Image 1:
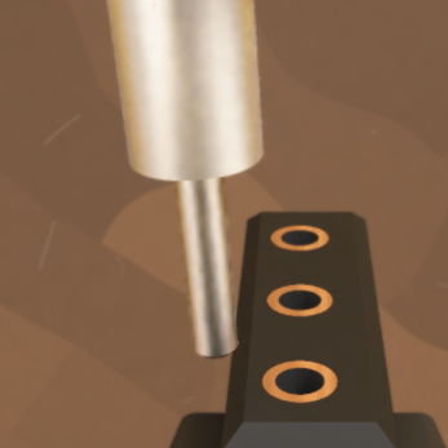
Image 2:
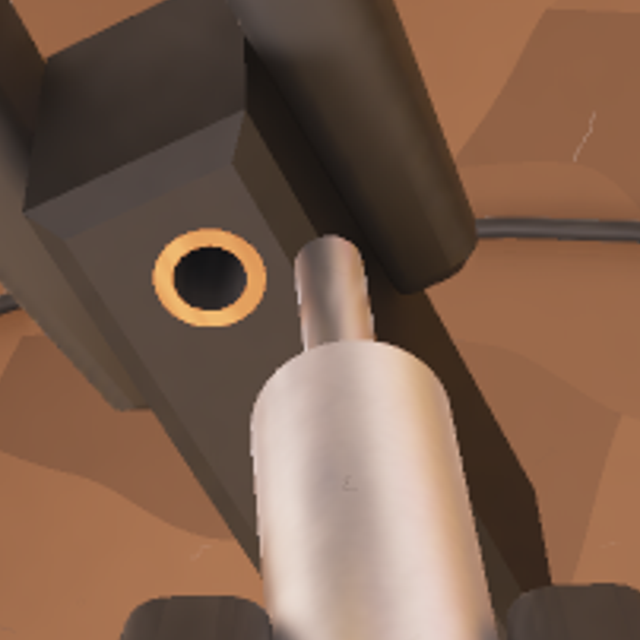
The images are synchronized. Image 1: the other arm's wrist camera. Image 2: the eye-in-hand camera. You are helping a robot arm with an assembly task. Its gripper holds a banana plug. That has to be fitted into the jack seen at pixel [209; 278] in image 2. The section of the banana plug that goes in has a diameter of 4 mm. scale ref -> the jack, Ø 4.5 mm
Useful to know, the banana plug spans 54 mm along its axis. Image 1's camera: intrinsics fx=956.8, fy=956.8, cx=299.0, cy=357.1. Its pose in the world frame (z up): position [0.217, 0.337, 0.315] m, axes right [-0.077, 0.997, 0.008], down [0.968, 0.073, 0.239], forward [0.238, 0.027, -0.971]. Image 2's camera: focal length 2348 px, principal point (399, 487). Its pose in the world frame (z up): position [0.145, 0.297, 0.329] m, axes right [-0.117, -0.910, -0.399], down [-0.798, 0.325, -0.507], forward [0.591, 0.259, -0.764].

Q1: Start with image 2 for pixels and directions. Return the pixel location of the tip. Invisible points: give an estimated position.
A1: (327, 261)
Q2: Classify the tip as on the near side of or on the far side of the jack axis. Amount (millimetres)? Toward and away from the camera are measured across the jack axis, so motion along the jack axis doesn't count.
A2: near side, 2.6 mm
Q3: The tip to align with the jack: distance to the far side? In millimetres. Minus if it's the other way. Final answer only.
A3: 2.6
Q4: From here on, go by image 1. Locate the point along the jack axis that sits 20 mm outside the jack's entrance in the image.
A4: (300, 169)
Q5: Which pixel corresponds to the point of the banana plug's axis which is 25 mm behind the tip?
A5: (187, 66)
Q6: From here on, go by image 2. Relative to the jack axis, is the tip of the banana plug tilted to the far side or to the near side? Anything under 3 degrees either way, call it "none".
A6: none
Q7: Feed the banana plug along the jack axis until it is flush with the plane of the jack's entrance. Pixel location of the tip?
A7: (326, 238)
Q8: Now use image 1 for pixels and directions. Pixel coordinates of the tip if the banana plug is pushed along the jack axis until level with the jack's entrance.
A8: (217, 376)
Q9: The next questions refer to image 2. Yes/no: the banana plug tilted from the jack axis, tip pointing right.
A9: no
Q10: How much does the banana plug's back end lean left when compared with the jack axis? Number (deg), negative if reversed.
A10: -2
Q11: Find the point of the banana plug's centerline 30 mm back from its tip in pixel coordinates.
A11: (370, 560)
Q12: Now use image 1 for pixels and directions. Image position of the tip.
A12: (216, 350)
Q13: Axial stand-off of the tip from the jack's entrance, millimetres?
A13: 2.8 mm
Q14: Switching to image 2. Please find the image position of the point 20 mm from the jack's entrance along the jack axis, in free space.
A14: (206, 467)
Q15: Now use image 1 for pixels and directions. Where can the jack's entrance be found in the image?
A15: (299, 381)
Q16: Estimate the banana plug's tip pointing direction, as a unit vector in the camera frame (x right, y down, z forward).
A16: [0.04, 0.85, 0.53]
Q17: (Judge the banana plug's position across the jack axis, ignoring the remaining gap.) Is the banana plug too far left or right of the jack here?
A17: left
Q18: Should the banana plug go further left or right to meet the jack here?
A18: right
